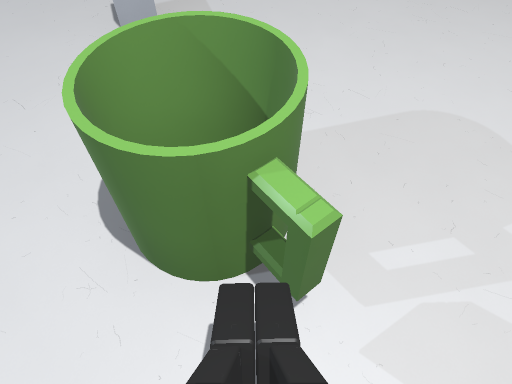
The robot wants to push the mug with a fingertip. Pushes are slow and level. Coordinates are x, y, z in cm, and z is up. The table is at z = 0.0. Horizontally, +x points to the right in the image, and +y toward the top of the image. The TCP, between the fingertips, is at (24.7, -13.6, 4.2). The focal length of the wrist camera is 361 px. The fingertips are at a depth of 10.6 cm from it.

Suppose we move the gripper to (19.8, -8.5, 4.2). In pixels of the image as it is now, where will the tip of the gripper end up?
(126, 183)

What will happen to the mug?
It slides, and turns clockwise by about 35° (seen from above).

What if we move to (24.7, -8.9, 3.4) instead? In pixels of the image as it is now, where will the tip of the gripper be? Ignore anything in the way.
(255, 202)

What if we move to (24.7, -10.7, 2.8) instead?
(255, 250)
